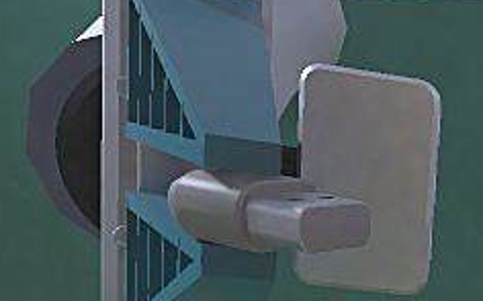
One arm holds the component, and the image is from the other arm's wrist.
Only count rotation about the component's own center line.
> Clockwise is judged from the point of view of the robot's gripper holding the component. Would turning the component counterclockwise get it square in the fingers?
Yes

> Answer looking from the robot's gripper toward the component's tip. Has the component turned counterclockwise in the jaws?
No

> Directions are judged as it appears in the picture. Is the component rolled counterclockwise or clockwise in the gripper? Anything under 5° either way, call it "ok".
Counterclockwise

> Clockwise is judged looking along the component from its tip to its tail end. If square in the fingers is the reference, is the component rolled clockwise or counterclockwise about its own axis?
Counterclockwise
